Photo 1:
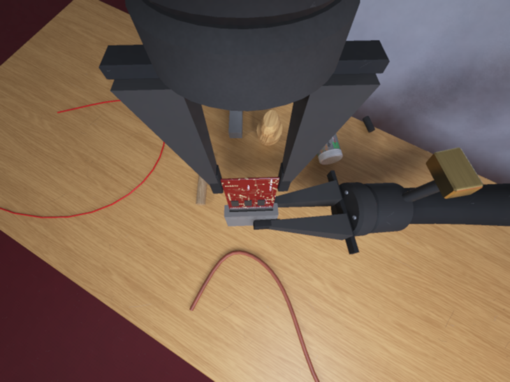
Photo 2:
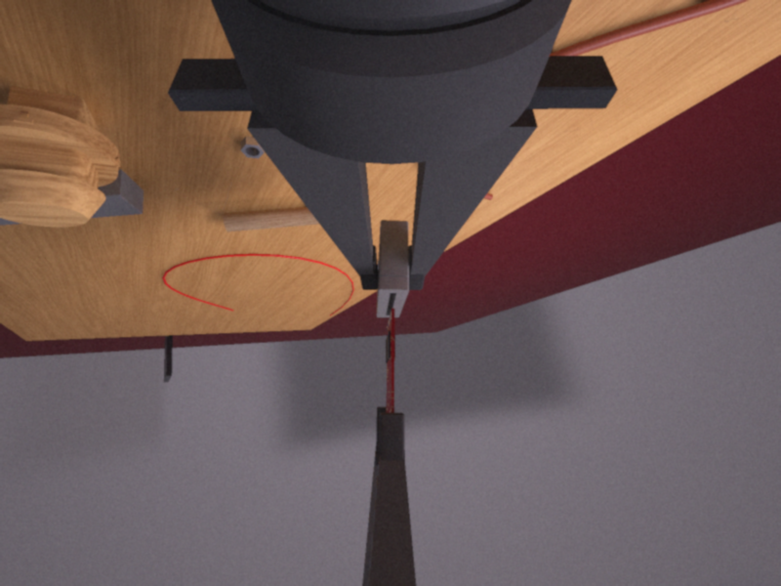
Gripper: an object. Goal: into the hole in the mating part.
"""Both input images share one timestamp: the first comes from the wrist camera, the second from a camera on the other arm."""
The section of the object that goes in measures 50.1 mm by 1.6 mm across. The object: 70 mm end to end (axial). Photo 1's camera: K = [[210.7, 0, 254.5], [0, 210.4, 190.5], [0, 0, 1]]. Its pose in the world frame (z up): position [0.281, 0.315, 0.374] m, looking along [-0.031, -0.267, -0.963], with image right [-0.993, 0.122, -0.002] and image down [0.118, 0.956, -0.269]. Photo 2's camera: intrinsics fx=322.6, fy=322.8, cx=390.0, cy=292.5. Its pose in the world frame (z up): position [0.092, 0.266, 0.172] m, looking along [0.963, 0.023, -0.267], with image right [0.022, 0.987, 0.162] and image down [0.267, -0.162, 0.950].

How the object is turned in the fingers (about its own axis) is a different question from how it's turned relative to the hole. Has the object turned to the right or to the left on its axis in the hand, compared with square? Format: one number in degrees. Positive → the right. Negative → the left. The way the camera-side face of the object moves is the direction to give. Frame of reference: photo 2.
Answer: 0
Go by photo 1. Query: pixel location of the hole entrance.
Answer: (251,210)
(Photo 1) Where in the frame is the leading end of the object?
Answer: (251,207)
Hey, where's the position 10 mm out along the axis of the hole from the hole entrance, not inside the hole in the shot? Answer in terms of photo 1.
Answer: (251,206)
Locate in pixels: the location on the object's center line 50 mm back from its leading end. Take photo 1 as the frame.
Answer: (250,188)
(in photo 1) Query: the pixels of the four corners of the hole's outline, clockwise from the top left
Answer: (229,209), (272,207), (273,210), (229,212)
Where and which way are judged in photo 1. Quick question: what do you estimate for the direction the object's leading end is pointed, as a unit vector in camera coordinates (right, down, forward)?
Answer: [0.00, 0.43, 0.90]
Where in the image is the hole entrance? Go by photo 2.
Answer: (390,305)
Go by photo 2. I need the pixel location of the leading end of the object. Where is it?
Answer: (390,318)
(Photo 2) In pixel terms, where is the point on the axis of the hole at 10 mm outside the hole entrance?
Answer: (390,322)
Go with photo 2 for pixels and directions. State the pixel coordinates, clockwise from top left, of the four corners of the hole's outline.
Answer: (390,293), (396,293), (390,315), (385,315)
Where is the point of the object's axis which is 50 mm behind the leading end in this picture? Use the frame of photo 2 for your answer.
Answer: (389,407)
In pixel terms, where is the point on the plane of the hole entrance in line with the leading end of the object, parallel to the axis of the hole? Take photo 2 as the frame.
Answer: (390,305)
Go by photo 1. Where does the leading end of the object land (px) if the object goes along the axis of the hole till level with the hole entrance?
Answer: (251,210)
